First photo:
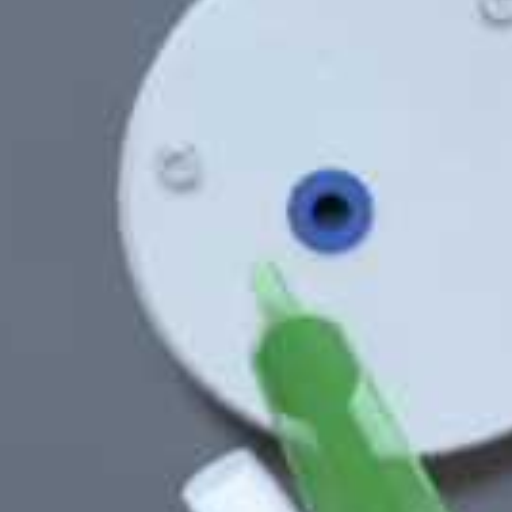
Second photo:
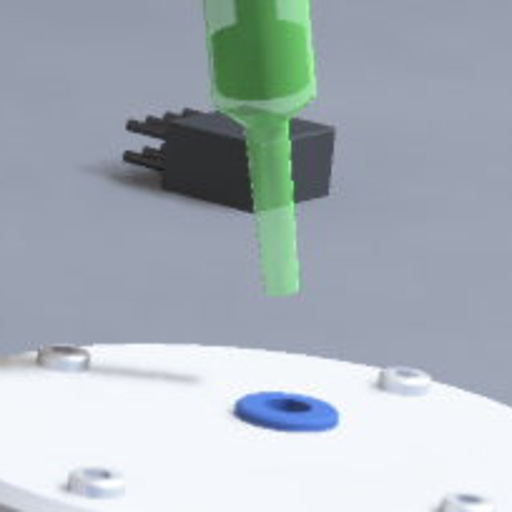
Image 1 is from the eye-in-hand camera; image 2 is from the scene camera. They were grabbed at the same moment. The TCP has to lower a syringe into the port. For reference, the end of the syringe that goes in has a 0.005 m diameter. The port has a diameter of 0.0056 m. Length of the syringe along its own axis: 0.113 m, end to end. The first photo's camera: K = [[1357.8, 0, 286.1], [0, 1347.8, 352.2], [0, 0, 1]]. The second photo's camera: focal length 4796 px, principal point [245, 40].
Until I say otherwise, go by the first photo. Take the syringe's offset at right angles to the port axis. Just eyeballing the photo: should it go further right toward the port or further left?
It should go further right.
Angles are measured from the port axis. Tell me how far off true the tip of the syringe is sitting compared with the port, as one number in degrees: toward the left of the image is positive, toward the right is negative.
10.5°
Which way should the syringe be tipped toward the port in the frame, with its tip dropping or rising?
dropping
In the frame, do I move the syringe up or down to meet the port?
up
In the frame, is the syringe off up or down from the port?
down
